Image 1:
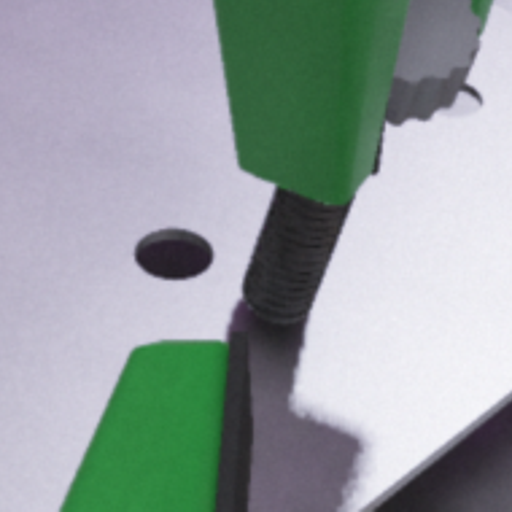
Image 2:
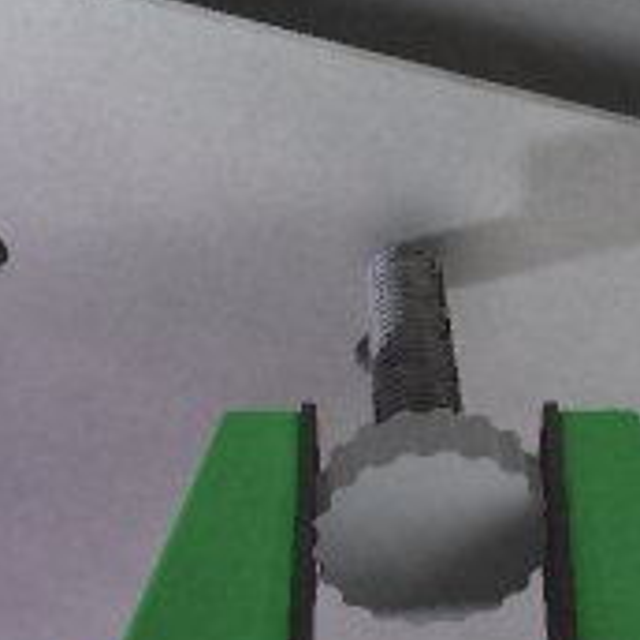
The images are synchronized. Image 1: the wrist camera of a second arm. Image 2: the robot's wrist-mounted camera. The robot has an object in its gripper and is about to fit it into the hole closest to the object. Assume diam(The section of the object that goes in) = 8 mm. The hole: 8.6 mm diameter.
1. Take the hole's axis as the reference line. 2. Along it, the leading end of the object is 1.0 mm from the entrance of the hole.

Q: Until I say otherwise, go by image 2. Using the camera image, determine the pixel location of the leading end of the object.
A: (403, 276)
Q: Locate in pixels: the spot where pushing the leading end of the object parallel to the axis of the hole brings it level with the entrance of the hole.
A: (403, 269)
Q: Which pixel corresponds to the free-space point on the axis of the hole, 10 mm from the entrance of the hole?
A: (394, 425)
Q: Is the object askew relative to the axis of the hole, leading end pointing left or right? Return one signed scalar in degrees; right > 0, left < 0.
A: -3
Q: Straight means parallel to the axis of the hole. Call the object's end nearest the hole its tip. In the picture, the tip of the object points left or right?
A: left
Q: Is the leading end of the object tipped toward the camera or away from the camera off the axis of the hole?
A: away
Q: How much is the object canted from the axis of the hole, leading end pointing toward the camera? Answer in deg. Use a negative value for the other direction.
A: -12
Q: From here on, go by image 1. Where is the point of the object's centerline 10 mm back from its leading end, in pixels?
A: (301, 228)
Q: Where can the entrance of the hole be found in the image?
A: (174, 253)
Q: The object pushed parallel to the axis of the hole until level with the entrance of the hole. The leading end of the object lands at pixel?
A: (275, 302)
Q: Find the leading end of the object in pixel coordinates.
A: (276, 295)
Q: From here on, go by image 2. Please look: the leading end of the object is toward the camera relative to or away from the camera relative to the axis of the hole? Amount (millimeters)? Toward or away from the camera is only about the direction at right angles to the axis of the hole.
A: 13 mm toward
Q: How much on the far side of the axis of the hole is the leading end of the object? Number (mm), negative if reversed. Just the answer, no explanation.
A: -13
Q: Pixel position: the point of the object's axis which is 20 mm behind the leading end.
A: (416, 395)
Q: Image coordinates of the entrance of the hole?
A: (394, 353)
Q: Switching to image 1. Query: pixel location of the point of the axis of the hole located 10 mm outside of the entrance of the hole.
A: (180, 176)
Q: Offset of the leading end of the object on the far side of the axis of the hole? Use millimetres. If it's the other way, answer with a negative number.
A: -6
